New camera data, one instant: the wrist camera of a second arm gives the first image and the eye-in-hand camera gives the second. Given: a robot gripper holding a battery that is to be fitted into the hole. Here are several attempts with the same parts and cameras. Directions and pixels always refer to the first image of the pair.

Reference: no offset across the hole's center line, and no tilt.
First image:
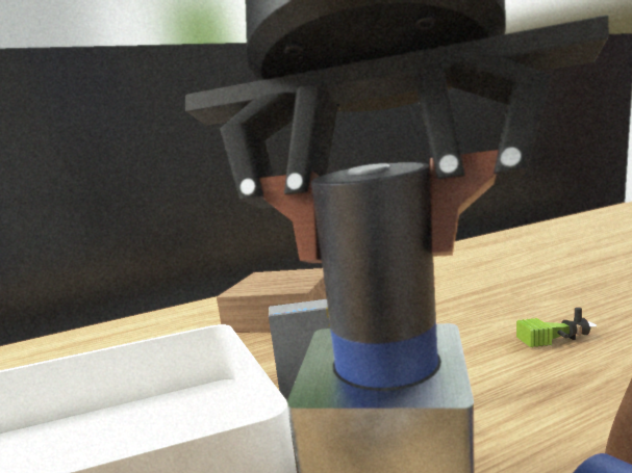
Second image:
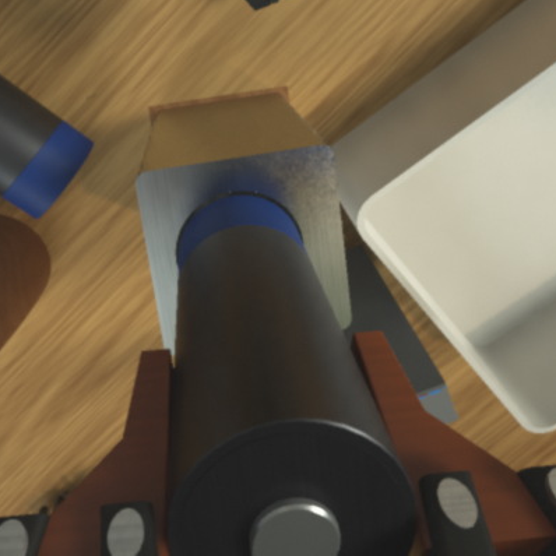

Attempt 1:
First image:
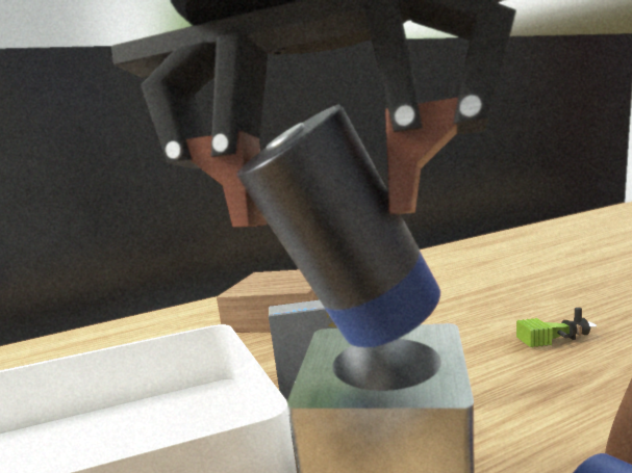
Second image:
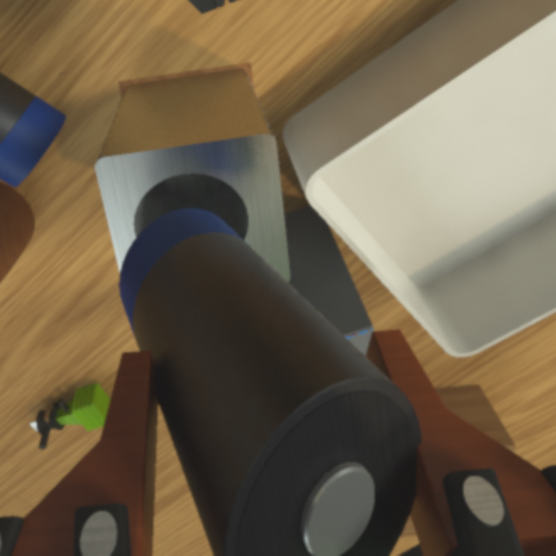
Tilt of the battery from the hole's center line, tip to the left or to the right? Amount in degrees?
23° right
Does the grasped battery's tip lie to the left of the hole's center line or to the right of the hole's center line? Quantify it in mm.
3.0 mm right
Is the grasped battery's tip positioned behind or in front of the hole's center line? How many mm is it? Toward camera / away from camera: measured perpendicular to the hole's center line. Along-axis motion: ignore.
0.4 mm in front
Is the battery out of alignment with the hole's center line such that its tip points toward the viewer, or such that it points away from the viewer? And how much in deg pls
8° away
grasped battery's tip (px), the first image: (390, 312)
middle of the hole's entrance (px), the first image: (385, 362)
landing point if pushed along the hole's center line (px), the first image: (394, 362)
